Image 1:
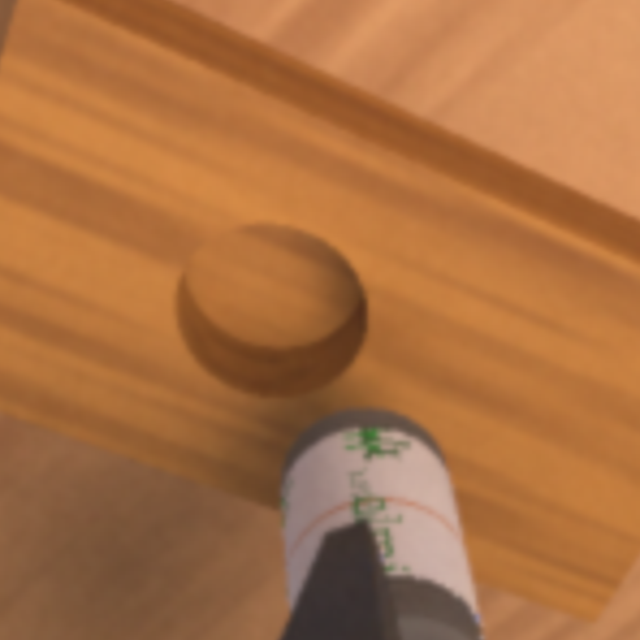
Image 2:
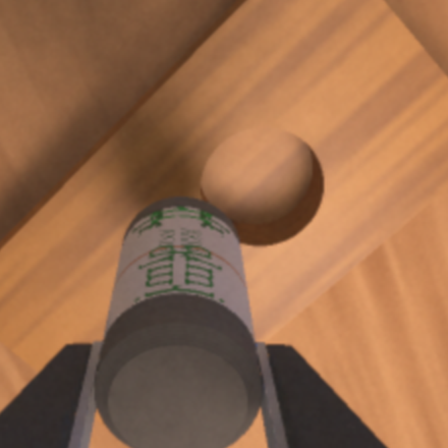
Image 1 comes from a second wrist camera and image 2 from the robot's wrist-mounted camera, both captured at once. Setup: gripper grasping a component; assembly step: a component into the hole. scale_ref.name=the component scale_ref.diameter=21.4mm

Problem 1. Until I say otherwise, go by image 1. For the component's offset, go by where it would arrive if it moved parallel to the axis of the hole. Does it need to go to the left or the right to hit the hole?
left

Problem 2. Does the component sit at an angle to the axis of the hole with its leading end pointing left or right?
Left

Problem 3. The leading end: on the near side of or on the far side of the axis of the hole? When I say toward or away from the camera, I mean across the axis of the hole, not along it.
Far side
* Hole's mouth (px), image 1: (272, 314)
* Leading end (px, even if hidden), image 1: (363, 472)
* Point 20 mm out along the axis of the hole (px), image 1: (267, 392)
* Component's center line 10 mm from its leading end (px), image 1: (369, 515)
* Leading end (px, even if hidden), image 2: (181, 247)
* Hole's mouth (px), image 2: (262, 188)
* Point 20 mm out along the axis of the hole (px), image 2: (274, 220)
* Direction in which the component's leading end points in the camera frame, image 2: [0.00, -0.43, 0.90]
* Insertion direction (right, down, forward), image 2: [-0.01, -0.38, 0.93]
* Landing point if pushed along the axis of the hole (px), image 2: (181, 216)
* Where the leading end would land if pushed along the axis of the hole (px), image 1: (361, 402)
